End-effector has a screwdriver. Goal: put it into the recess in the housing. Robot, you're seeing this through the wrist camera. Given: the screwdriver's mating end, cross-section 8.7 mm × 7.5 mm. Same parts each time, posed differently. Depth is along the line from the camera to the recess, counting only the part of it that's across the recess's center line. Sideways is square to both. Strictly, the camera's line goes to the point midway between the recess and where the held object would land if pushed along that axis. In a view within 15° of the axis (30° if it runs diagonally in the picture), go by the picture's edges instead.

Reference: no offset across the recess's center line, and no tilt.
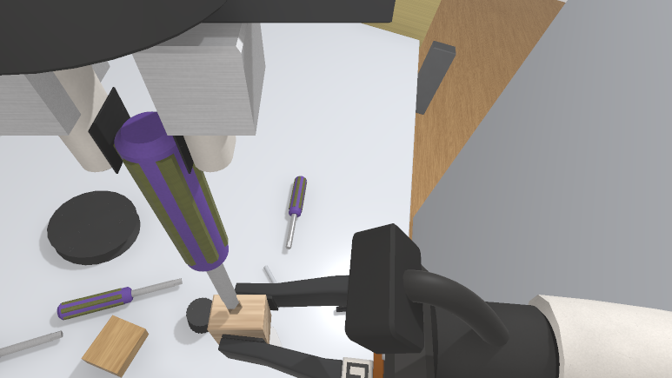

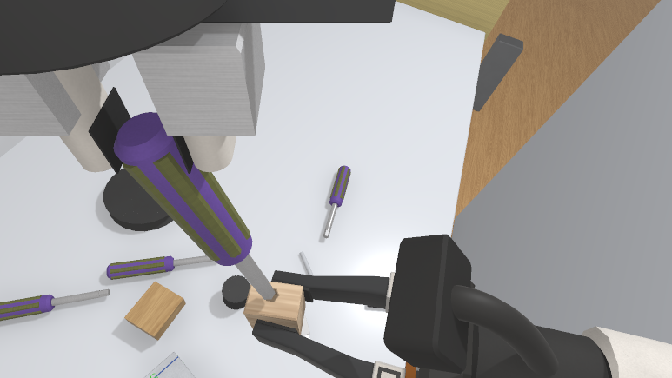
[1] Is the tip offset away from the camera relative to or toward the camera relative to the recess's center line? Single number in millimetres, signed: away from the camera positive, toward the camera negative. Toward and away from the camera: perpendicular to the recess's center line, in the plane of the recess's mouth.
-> -1

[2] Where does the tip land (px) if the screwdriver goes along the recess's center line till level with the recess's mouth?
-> (269, 297)

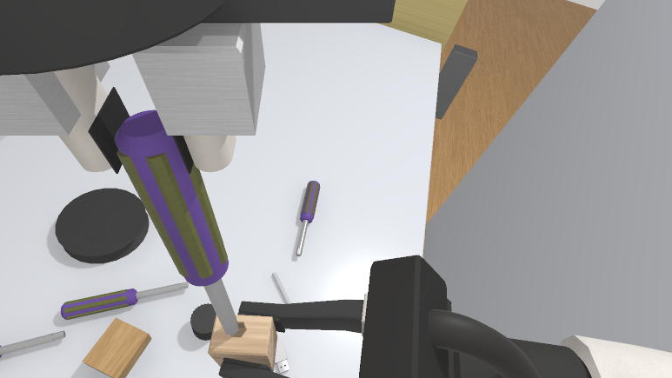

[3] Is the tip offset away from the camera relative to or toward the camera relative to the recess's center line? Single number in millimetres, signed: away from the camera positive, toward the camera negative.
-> 2

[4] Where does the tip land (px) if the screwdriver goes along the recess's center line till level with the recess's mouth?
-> (232, 329)

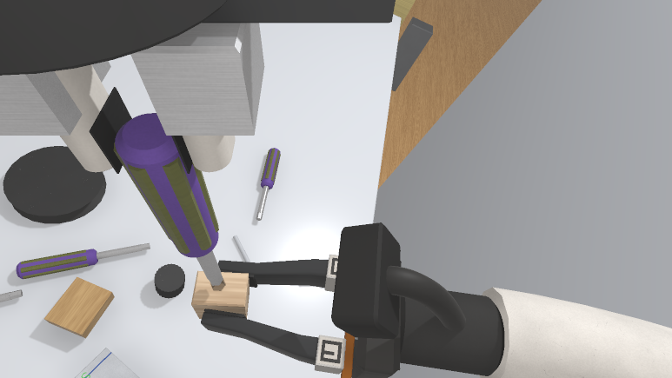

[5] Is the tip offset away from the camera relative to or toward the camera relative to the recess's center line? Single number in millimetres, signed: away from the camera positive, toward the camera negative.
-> 0

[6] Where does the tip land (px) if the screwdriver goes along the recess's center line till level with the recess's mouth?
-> (217, 284)

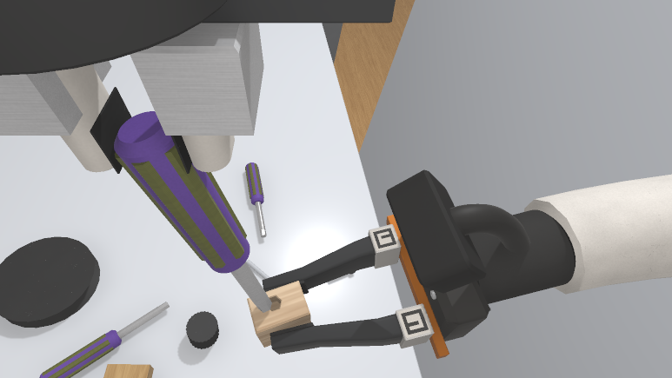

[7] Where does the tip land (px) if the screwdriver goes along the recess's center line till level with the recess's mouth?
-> (265, 306)

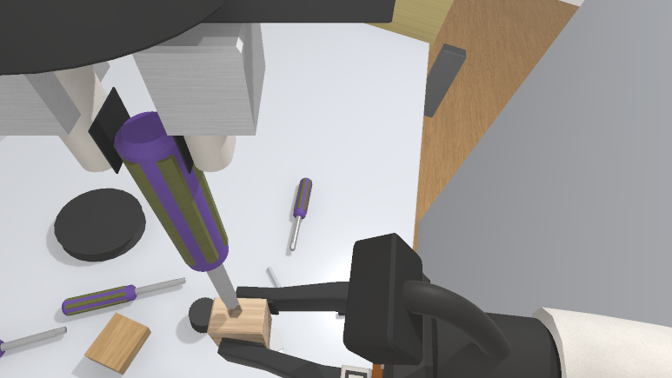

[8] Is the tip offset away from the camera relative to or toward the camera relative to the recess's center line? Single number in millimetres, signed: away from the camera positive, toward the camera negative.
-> 1

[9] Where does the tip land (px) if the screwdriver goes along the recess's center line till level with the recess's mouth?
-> (234, 308)

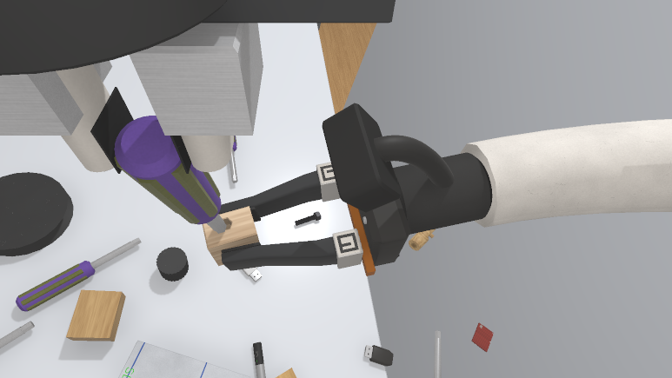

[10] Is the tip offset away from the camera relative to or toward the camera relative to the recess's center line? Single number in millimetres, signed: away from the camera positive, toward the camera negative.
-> -1

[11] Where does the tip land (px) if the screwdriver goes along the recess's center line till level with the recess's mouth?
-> (220, 228)

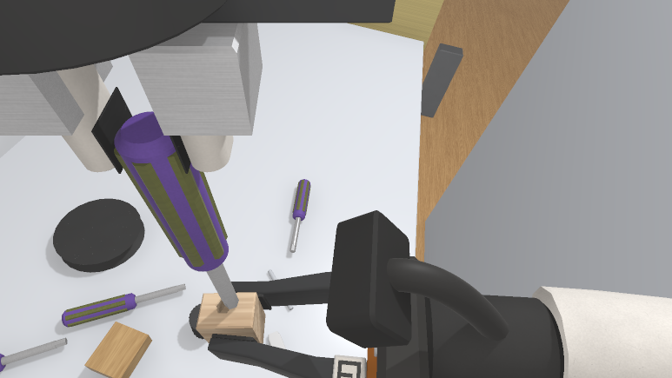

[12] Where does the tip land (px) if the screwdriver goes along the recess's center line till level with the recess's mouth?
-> (232, 303)
